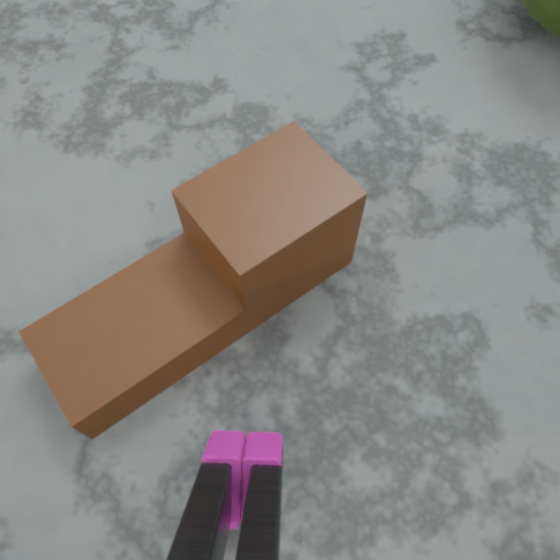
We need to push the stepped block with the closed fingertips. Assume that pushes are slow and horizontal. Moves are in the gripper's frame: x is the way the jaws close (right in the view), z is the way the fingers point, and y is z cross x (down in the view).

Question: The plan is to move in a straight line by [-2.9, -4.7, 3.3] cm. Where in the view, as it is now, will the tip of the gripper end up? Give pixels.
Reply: [164, 263]

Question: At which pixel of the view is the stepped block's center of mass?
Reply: [223, 266]

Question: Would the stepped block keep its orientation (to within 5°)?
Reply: No

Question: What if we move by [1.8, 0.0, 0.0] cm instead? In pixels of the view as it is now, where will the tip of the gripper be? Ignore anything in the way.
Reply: [318, 468]

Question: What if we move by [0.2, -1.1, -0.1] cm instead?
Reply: [256, 424]

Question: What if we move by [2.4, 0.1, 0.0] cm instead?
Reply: [340, 469]

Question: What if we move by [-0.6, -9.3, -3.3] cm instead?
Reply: [206, 39]
